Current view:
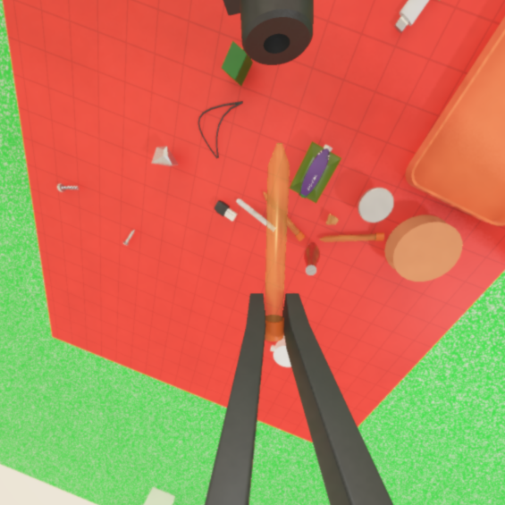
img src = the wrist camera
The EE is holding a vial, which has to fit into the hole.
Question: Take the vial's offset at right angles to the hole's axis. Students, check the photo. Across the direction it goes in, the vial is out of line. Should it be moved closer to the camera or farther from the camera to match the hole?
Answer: Farther
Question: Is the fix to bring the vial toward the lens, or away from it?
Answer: Away from the lens, 2 mm.
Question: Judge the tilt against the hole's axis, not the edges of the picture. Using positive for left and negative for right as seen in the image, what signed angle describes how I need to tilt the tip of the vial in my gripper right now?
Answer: 3°
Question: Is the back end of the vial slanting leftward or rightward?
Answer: It slants leftward.
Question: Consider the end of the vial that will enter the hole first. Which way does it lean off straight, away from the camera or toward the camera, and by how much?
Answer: Toward the camera, 6°
